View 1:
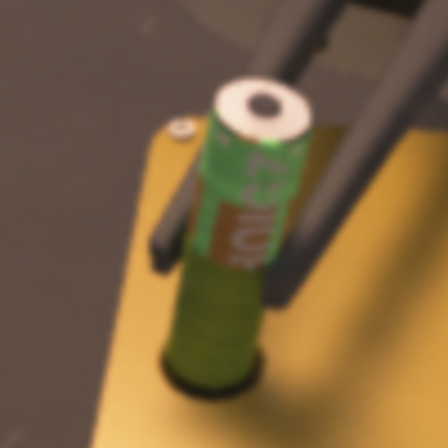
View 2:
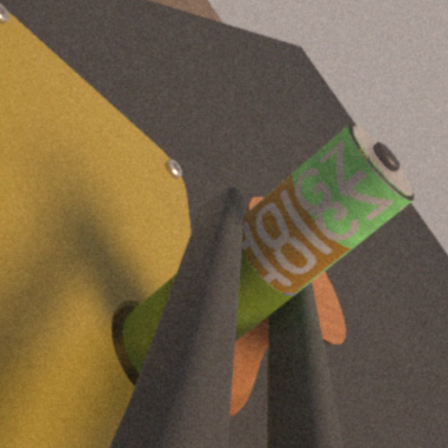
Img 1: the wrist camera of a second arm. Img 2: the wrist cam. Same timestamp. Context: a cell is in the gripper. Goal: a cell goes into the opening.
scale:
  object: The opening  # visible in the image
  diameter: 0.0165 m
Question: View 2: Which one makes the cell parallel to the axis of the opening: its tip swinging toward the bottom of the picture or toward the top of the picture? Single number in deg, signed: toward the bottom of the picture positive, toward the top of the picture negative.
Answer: -5

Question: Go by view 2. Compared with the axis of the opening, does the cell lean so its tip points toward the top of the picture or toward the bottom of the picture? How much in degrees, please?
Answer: down, 5 deg
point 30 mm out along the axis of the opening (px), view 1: x=211, y=224
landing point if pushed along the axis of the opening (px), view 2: x=150, y=351
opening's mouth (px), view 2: x=148, y=349
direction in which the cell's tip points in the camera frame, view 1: [-0.19, 0.69, 0.70]
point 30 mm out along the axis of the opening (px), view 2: x=294, y=252
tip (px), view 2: x=155, y=348
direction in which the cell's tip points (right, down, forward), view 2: [-0.72, 0.66, 0.23]

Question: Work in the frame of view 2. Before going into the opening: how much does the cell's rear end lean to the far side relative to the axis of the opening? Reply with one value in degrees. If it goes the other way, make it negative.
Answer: -7

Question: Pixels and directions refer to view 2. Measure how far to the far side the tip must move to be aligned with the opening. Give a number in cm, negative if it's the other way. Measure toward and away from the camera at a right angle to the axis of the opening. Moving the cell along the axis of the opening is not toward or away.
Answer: -0.02

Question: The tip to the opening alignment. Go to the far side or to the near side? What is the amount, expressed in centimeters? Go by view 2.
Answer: near side, 0.02 cm
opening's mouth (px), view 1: x=211, y=360
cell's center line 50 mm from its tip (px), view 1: x=263, y=109
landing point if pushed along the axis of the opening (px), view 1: x=209, y=359
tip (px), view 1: x=209, y=355
